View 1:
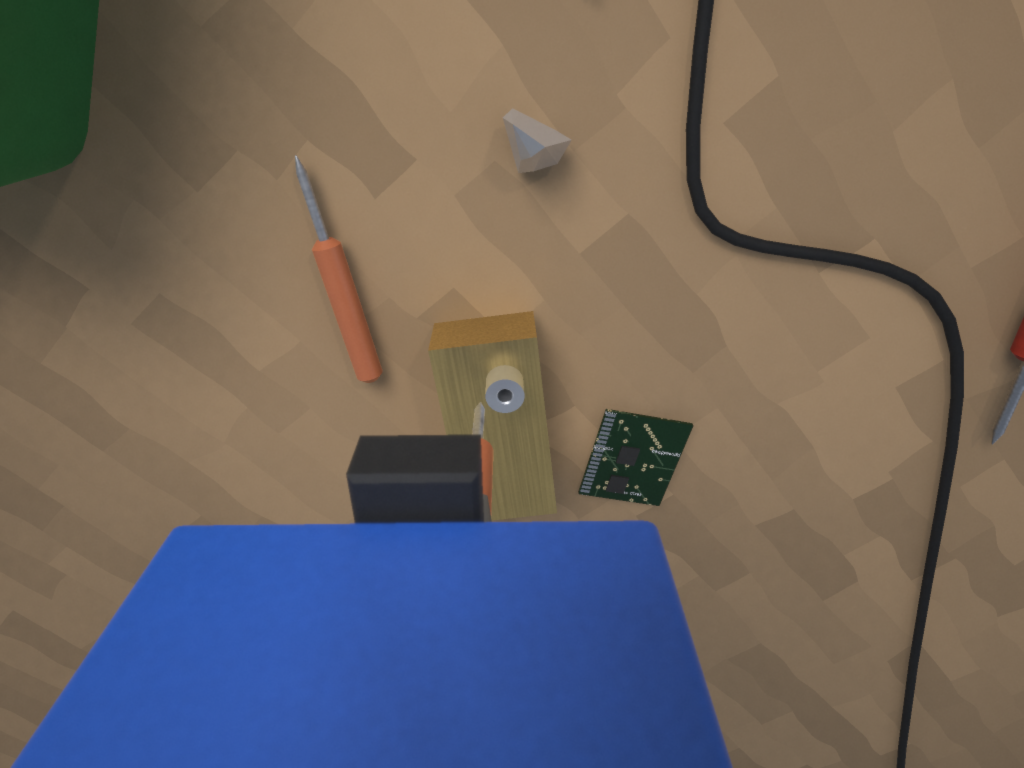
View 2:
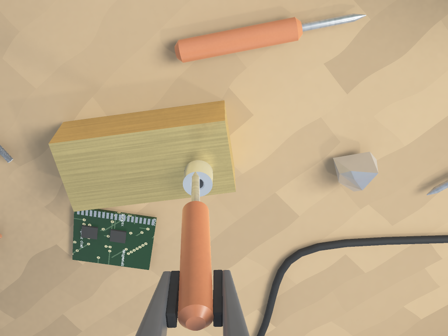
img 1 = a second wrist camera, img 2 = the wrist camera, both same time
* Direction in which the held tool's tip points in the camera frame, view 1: [-0.01, -0.46, 0.89]
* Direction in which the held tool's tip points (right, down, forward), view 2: [-0.06, -0.49, 0.87]
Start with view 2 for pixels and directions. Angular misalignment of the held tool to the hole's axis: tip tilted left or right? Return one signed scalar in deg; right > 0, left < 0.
-2
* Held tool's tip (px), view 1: (480, 402)
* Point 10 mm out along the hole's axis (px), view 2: (196, 198)
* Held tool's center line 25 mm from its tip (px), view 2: (195, 209)
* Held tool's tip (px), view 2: (195, 172)
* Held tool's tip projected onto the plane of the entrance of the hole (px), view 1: (480, 397)
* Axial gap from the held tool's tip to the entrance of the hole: 2.8 mm
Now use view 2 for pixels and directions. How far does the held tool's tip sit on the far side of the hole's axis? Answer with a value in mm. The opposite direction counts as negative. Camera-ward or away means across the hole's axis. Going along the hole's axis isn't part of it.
-7.3
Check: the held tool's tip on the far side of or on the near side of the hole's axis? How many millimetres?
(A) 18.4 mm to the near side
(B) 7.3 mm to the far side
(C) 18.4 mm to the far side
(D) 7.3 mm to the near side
D
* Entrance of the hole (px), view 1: (505, 396)
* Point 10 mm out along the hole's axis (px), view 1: (505, 414)
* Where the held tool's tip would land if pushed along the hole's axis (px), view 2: (195, 168)
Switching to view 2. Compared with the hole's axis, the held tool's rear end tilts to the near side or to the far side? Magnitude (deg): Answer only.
1 degree to the near side
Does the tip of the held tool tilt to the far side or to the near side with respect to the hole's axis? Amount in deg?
1 degree to the far side
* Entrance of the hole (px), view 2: (197, 184)
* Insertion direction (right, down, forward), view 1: [-0.02, -0.49, 0.87]
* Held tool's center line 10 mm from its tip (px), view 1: (479, 419)
